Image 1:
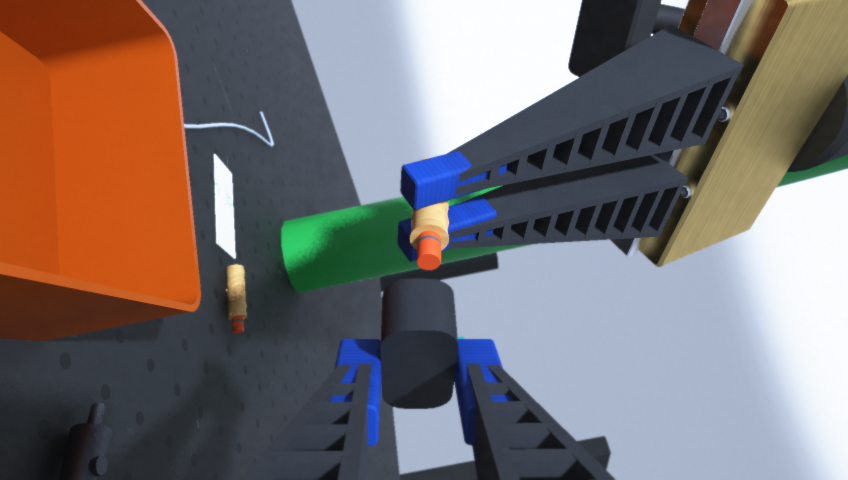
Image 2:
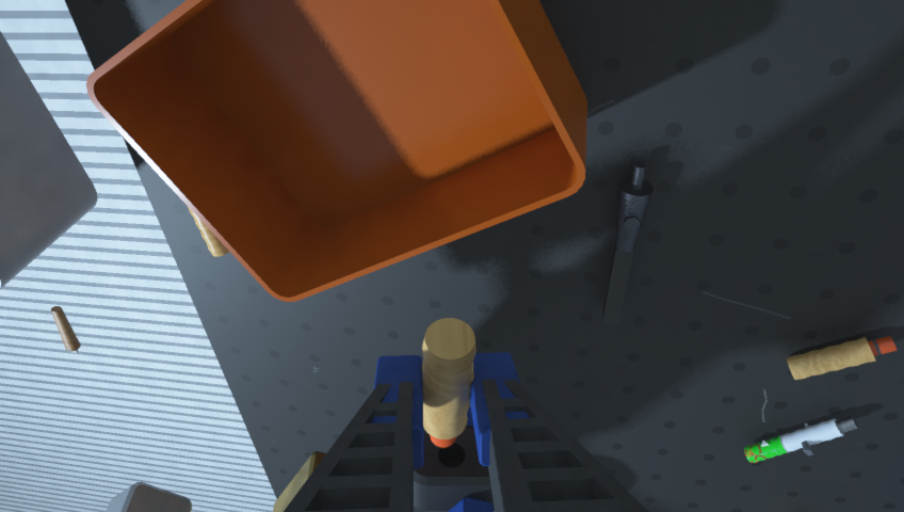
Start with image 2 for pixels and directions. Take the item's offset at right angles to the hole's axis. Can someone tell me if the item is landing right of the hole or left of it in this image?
It's landing left of it.
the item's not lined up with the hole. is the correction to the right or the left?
to the right
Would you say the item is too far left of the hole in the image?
Yes
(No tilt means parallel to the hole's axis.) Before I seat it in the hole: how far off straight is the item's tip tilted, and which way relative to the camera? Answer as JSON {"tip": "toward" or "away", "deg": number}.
{"tip": "away", "deg": 3}
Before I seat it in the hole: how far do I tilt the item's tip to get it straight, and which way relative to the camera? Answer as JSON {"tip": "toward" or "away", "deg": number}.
{"tip": "toward", "deg": 3}
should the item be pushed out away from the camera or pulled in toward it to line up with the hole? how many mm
pushed out away from the camera, 2 mm
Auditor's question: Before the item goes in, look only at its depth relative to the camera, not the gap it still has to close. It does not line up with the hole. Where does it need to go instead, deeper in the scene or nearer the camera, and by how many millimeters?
Deeper in the scene, 2 mm
